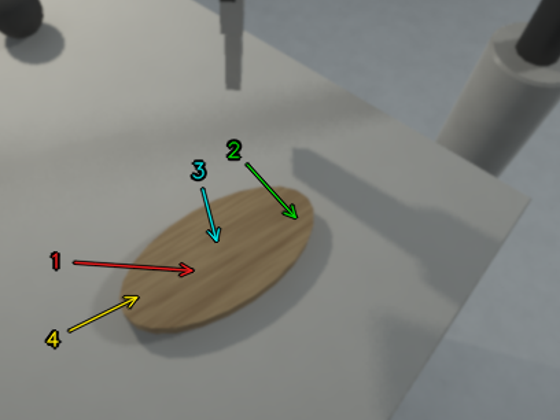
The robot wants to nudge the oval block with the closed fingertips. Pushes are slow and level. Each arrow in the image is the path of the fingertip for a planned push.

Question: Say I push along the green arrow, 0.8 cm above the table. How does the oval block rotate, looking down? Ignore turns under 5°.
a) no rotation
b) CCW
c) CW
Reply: c
